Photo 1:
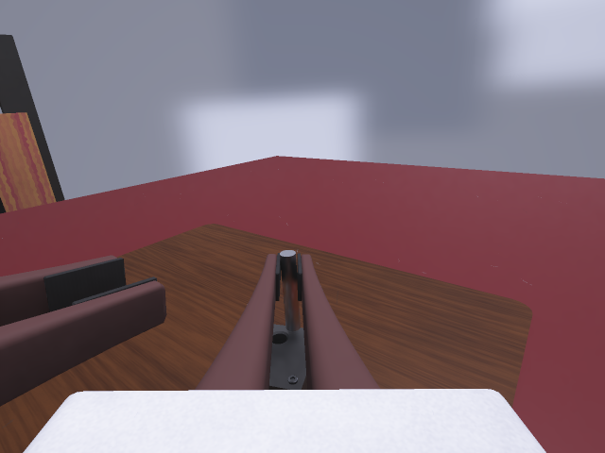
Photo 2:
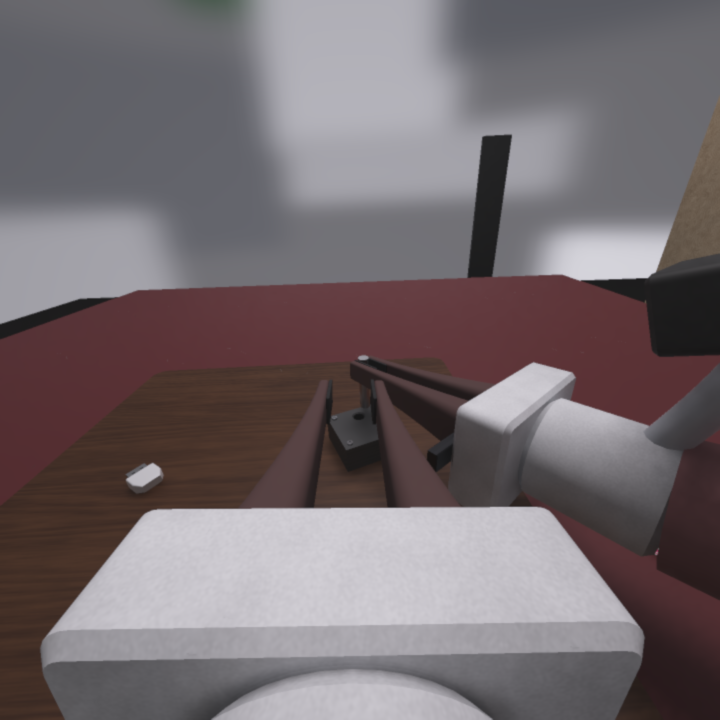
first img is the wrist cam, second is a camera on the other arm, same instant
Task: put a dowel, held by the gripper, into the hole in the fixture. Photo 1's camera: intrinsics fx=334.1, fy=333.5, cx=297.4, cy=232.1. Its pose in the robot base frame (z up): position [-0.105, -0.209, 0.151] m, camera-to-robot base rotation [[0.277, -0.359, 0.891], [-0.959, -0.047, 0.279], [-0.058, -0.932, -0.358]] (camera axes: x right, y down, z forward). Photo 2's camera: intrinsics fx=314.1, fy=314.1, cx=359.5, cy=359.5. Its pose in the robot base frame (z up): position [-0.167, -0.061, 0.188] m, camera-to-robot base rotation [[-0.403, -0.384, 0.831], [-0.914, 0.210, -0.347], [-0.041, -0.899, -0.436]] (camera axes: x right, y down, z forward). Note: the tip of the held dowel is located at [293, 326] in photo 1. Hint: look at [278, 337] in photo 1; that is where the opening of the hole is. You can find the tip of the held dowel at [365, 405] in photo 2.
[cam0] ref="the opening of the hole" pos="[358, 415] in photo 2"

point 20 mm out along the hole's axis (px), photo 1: [276, 308]
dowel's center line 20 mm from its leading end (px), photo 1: [291, 297]
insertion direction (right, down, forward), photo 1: [0.06, 0.93, 0.36]
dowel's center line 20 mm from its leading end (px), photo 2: [364, 386]
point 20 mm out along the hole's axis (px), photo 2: [357, 396]
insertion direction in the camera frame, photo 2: [0.04, 0.90, 0.44]
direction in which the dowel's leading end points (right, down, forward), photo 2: [0.04, 0.90, 0.44]
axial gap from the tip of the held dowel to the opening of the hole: 6 mm
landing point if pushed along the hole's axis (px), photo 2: [365, 411]
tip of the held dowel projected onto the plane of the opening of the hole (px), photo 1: [293, 335]

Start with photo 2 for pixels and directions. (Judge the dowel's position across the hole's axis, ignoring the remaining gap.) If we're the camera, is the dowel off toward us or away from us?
away from us

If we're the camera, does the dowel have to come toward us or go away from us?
toward us

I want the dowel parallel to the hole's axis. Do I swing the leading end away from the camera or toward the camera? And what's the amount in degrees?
0°

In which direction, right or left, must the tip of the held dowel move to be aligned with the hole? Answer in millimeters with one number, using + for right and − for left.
-6
